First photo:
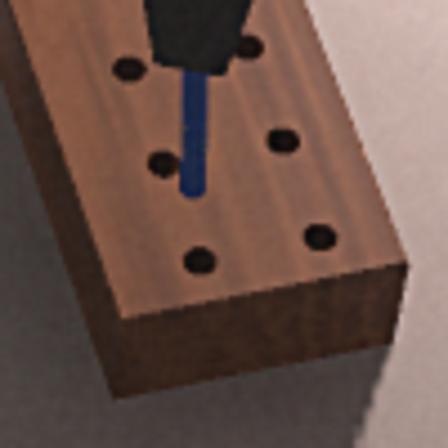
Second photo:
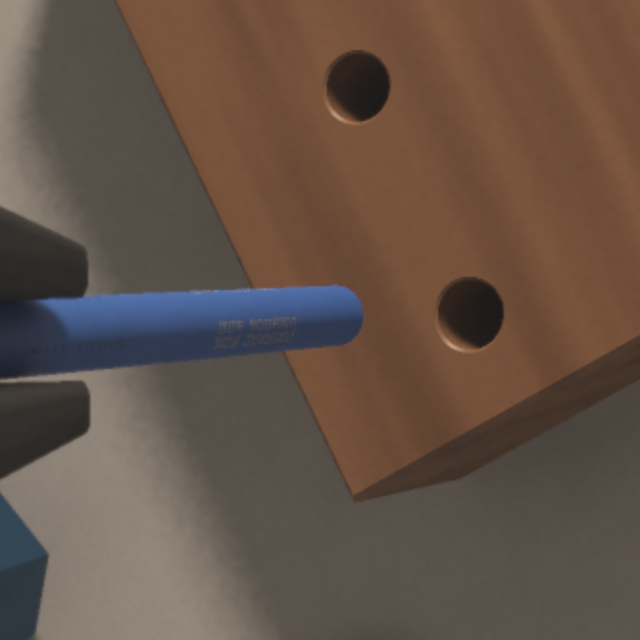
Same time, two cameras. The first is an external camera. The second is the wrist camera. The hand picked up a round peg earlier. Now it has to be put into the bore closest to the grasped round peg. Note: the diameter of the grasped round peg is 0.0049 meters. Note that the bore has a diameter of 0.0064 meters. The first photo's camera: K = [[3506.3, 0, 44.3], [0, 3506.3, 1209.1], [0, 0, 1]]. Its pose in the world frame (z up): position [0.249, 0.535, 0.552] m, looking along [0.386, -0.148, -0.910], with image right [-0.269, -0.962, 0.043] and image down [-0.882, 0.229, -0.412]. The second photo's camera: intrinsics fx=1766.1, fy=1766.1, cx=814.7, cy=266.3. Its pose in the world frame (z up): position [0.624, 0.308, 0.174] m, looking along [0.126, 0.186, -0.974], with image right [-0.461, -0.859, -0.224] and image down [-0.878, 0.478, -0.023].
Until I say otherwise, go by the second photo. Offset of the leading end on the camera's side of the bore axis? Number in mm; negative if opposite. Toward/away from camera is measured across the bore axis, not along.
-3
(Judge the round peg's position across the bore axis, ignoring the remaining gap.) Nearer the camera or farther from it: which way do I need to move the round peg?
Nearer the camera.
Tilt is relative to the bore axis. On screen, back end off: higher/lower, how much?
Lower, 2°
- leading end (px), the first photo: (193, 188)
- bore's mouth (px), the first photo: (199, 261)
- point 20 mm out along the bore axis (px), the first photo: (208, 189)
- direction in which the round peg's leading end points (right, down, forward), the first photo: [0.02, 0.39, 0.92]
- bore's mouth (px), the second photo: (469, 314)
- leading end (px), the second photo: (336, 315)
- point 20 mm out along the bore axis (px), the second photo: (365, 315)
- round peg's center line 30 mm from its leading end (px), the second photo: (84, 333)
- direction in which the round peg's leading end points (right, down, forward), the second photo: [0.28, -0.01, 0.96]
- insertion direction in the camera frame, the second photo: [0.22, 0.02, 0.97]
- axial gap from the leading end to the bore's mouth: 19 mm
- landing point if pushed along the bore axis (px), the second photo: (439, 314)
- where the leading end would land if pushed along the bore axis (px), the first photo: (184, 258)
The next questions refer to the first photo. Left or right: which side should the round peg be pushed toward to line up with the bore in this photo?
right
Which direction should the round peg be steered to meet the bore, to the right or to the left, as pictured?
It should be steered to the right.
